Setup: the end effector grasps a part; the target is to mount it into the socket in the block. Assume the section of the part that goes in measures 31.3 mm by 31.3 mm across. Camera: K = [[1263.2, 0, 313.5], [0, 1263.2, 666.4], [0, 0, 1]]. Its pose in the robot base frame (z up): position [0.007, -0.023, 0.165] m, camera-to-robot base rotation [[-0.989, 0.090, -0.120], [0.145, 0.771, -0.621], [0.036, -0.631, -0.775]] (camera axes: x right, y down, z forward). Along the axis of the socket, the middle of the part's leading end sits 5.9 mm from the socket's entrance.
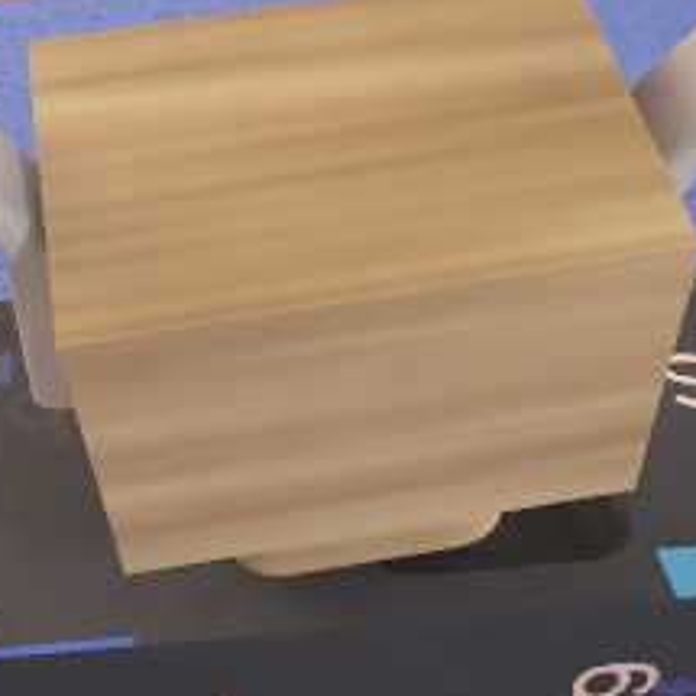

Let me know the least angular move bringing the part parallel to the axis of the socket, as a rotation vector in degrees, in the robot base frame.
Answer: [8, -6, 0]
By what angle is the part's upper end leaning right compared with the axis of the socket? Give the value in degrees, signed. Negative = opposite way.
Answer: -3
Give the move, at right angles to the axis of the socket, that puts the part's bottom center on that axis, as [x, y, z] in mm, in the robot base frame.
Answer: [-16.8, -3.0, 0.0]
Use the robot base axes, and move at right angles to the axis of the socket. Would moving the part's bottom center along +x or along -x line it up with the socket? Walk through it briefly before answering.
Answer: Move right ≈ 15.3 mm, along [-0.96, 0.28, 0.00]
Move farther from the camera ≈ 7.5 mm, along [-0.28, -0.96, 0.00]
x: 15.3 × -0.96 + 7.5 × -0.28 = -16.8 mm
=> -x
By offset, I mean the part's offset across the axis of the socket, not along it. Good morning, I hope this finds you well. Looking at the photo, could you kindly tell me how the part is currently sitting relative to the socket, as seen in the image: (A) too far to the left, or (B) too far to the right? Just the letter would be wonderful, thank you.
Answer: A
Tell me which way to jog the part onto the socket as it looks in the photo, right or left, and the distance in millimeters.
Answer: Right, 15.3 millimeters
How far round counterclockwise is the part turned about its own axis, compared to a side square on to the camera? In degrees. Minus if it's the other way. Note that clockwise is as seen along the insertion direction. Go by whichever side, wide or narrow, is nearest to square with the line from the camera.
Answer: 9
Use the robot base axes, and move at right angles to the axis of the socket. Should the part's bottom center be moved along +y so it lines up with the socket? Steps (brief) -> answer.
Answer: Move right ≈ 15.3 mm, along [-0.96, 0.28, 0.00]
Move farther from the camera ≈ 7.5 mm, along [-0.28, -0.96, 0.00]
y: 15.3 × 0.28 + 7.5 × -0.96 = -2.9 mm
=> No
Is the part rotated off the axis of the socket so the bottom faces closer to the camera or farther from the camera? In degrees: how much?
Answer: Farther, 10 degrees
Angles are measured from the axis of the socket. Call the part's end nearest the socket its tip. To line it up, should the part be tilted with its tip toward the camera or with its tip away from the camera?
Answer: Tilt it 10° with its tip toward the camera.
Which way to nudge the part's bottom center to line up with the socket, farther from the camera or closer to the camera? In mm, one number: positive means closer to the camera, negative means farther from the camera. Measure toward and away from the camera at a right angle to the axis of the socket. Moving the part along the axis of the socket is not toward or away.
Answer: -7.5
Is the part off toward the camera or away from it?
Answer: toward
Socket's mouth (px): x=475, y=469
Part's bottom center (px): x=348, y=459
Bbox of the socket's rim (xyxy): [329, 380, 637, 573]
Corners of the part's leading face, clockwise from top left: x=207, y=386, x=444, y=348, x=503, y=539, x=241, y=583
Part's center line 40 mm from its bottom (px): x=339, y=174
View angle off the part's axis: 39 degrees
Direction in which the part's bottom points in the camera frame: [0.04, 0.50, 0.86]
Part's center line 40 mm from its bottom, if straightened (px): x=373, y=134
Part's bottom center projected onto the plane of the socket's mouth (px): x=345, y=496
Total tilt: 10 degrees
